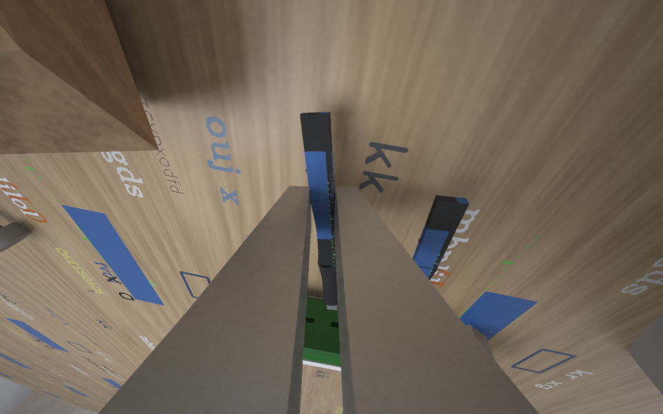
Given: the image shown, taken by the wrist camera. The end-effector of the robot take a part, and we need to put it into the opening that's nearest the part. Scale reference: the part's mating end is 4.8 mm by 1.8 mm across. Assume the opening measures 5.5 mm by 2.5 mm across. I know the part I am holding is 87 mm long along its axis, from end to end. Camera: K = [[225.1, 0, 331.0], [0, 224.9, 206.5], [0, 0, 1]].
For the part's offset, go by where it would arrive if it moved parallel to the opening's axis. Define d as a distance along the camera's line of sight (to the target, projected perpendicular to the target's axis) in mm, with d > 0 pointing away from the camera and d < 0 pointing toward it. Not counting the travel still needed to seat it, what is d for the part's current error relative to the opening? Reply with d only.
2
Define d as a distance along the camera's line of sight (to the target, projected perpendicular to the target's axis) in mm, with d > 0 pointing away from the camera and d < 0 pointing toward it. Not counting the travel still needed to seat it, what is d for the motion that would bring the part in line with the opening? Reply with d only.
-2
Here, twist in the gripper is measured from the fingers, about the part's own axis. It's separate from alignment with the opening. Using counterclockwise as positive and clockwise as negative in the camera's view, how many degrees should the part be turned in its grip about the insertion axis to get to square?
+10°
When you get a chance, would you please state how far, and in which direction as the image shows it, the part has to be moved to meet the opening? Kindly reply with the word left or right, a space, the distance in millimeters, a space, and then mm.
right 3 mm
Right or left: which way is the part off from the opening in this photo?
It's off to the left.
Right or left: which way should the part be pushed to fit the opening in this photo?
It should be pushed to the right.
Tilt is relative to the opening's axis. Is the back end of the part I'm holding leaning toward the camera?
No.
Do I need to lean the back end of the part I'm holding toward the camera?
Yes.
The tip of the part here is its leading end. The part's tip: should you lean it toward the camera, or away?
away
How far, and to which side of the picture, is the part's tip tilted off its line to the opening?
5° to the right
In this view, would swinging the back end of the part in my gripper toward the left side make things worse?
Yes
